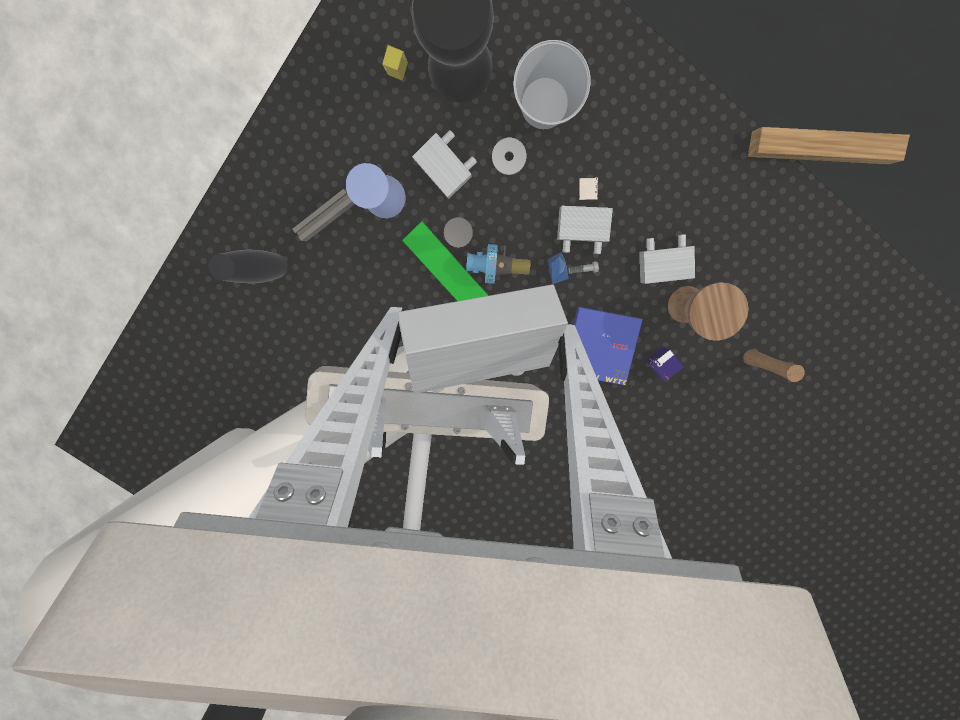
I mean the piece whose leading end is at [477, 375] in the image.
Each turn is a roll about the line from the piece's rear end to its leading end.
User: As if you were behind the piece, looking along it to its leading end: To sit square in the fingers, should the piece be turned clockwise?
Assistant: Yes

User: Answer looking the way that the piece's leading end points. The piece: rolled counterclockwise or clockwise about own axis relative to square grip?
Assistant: Counterclockwise

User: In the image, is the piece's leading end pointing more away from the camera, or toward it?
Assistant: Away

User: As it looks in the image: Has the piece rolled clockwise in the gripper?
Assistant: No
